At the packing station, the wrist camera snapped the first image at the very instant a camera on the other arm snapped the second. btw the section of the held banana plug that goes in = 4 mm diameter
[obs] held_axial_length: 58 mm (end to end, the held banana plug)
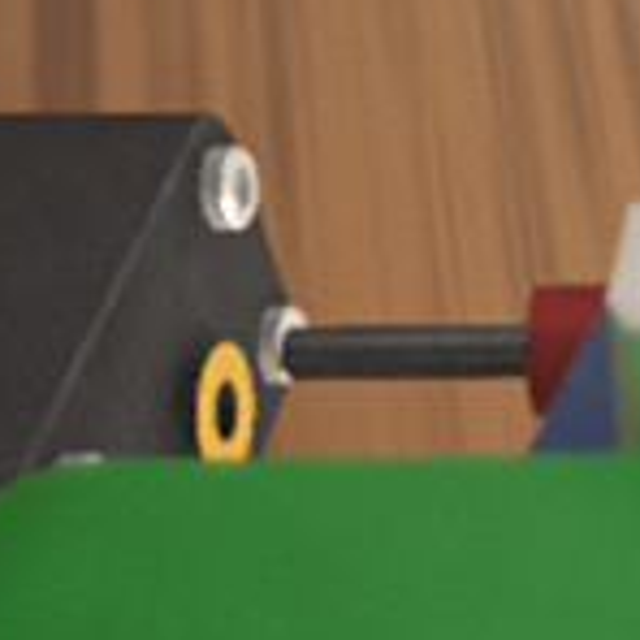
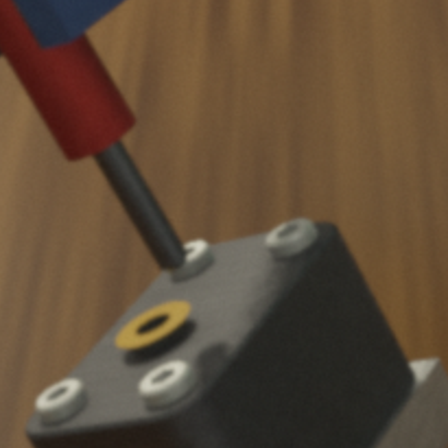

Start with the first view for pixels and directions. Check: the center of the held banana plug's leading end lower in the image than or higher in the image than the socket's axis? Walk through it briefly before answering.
Tip at [284, 353], socket at [225, 410]
Gap along the axis ≈ 6.5 mm
Pushed straight in, it lands at [194, 354]
Its miss has a component of 56.6 px toward the top of the picture
Scale that way ≈ 13.7 px/mm
Offset = 56.6 / 13.7 = 4.1 mm
=> Higher
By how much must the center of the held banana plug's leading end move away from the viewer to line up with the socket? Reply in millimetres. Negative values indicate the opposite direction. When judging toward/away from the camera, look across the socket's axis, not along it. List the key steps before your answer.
The first view: tip at [284, 353], socket at [225, 410]
The second view: tip at [176, 265], socket at [152, 324]
Let g be the gap along the axis, d the offset away from the first view's camera, and s the offset downward in the first view
s ≈ -4.1 mm
In the first view it looks 3.8 mm out along the axis: 0.93 g + 0.37 d + 0.01 s = 3.8
In the second view it looks 5.9 mm across the axis (right is positive): -1.0 d - 0.03 s = 5.9
Solving: g = 6.4 mm, d = -5.8 mm
=> 5.8
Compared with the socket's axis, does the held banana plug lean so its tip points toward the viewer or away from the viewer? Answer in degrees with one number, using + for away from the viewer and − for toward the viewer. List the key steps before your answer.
Tip at [284, 353]
10 mm back along its center line: [425, 352]
If it were straight, that would be at [424, 353]
The difference has a component of 1.5 px away from the viewer
At about 4.01 px/mm, that's 1.5 / 4.01 = 0.4 mm
Its tail end leans asin(0.4 / 10) = 2° that way, so its tip points toward the viewer
=> -2
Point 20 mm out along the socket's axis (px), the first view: [492, 409]
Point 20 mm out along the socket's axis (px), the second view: [75, 184]
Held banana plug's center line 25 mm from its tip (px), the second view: [71, 88]
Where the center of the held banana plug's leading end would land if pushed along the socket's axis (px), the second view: [201, 310]
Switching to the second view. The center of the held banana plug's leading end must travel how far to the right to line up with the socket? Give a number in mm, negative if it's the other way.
-6.0
